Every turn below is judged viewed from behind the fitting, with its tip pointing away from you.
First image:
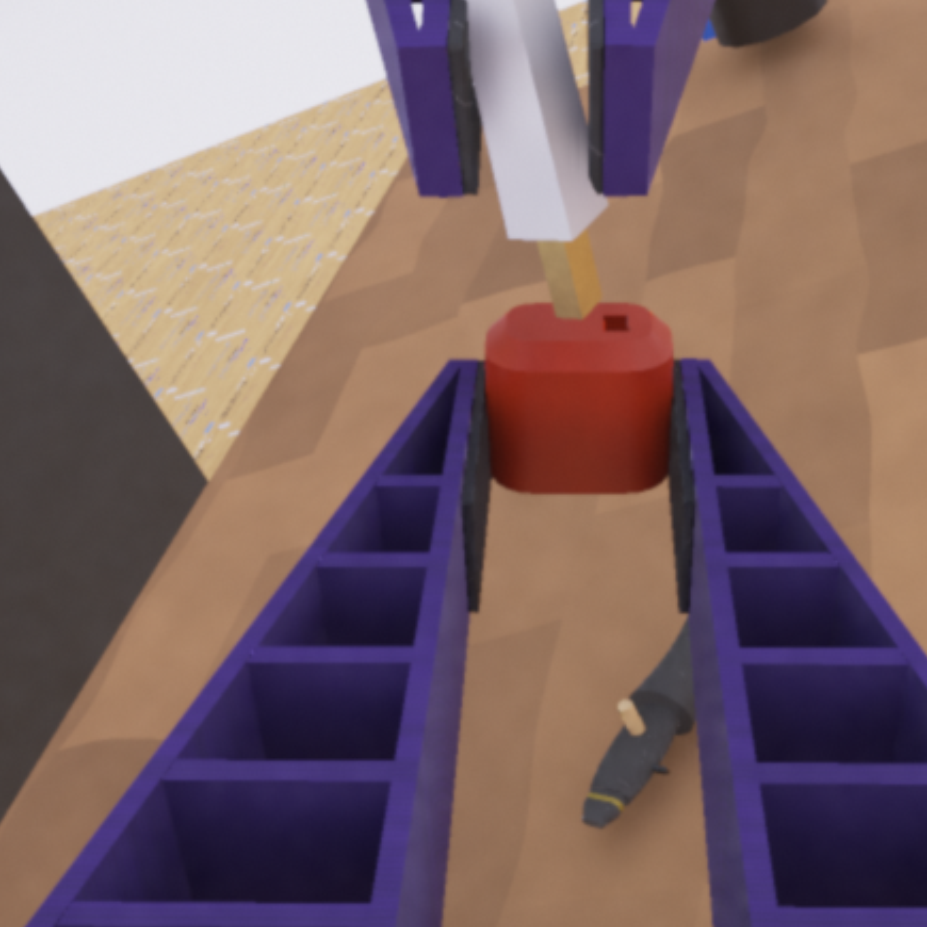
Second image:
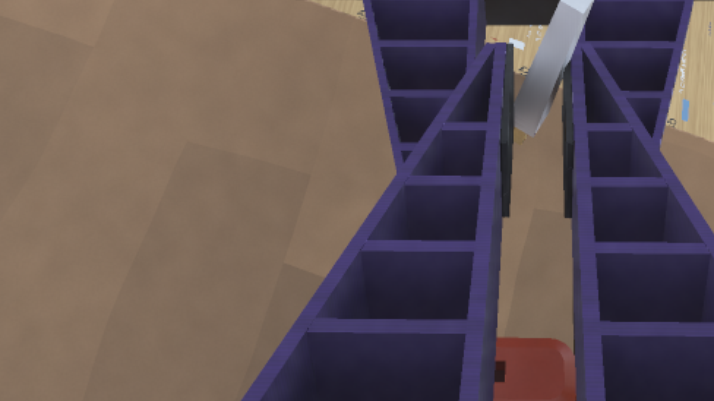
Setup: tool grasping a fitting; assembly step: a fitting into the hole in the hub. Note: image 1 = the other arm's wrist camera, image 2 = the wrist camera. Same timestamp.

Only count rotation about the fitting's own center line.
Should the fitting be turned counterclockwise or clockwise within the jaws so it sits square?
counterclockwise
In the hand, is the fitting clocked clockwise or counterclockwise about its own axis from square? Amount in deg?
clockwise, 28 degrees
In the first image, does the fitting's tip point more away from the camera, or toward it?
away
